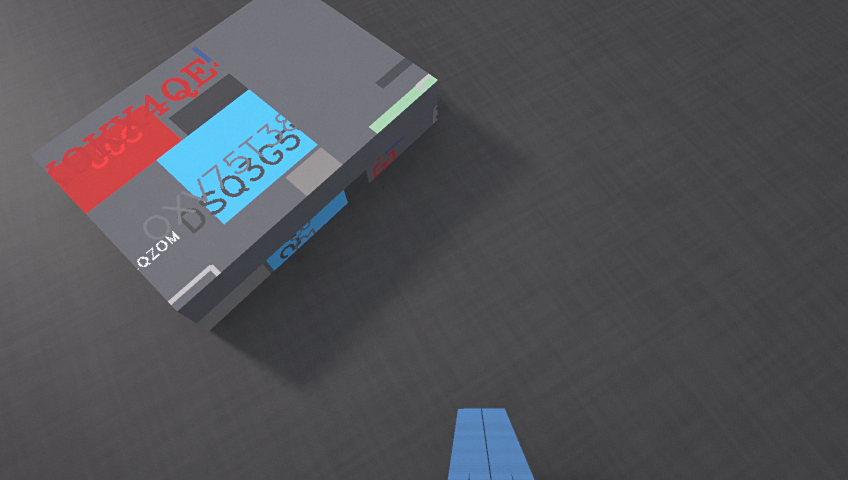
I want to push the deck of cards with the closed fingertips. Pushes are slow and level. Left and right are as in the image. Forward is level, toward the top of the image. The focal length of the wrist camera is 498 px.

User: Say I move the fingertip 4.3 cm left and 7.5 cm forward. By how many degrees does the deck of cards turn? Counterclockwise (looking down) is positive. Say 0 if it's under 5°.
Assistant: 21

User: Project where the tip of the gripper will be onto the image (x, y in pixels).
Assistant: [300, 111]
